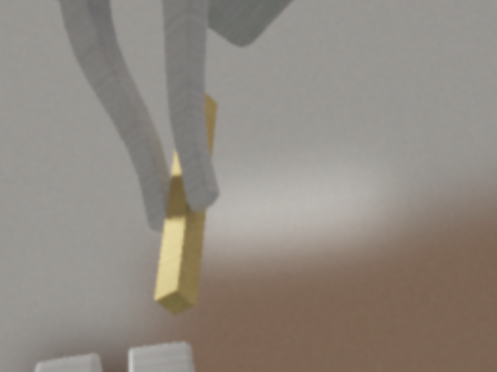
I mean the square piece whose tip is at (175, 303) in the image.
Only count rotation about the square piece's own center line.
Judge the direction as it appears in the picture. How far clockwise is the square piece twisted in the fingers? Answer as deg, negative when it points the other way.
4.2

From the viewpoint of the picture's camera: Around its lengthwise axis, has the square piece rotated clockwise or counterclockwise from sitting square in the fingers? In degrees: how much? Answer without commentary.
Clockwise, 4.2°
